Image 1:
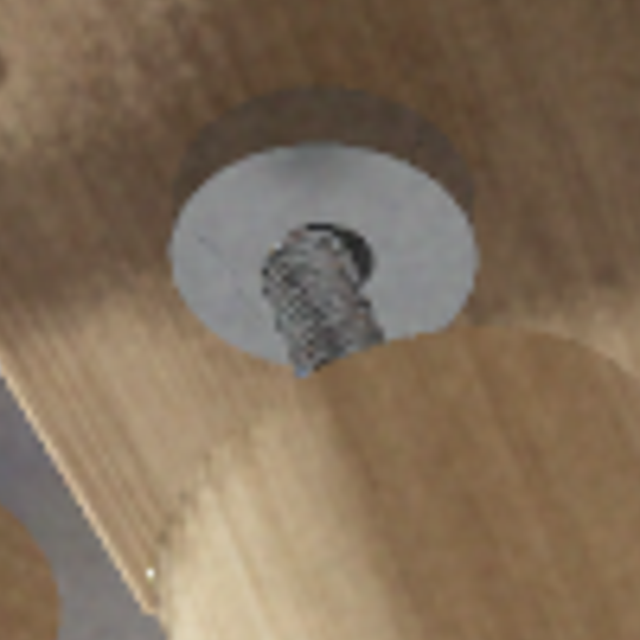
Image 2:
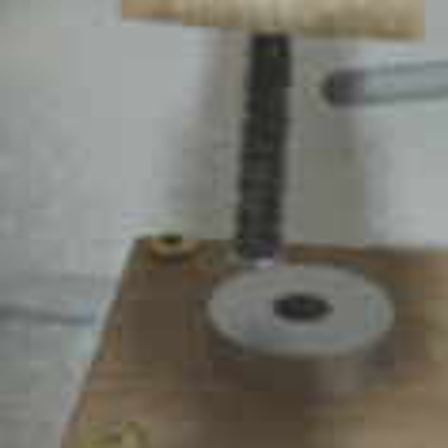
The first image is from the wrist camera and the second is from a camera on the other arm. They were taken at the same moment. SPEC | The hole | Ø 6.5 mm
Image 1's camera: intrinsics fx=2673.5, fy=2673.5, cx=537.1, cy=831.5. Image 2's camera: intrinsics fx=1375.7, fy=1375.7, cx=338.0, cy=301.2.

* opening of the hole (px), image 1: [324, 262]
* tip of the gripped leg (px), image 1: [303, 266]
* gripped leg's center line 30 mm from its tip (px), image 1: [451, 615]
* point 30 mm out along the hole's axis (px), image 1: [323, 627]
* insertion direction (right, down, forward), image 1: [-0.04, -0.83, 0.56]
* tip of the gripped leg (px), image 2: [256, 259]
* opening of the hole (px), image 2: [301, 307]
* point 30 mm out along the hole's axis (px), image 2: [310, 35]
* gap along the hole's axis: 5.4 mm
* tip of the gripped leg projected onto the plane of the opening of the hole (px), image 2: [255, 304]
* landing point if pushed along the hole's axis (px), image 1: [303, 205]

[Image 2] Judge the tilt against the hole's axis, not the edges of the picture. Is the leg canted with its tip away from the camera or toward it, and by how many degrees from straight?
Tip toward the camera, 16°

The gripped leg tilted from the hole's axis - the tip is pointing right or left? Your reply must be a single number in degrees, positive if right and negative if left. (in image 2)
-3

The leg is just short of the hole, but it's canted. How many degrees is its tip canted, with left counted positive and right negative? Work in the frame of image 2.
+3°

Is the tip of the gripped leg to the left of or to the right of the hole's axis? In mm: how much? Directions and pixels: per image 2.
left, 4.9 mm

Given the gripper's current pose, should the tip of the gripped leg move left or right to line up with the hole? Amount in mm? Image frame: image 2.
right, 4.9 mm
